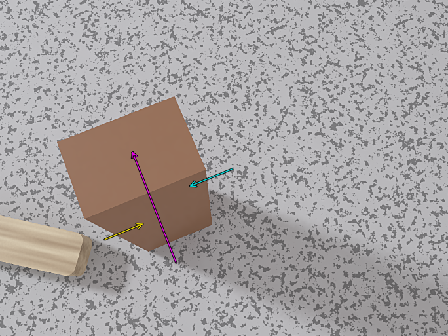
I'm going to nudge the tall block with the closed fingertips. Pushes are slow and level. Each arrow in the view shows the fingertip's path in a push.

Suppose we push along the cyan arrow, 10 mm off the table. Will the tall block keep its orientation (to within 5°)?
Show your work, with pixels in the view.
The push goes from [232, 168] to [190, 186].
In the view, it goes mostly left.
The center of mass is at [157, 195]. Projected to the push's height, it's at [170, 214].
The push's line passes above the center of mass.
Pushing left, above the center of mass, turns it counterclockwise.
Answer: No.
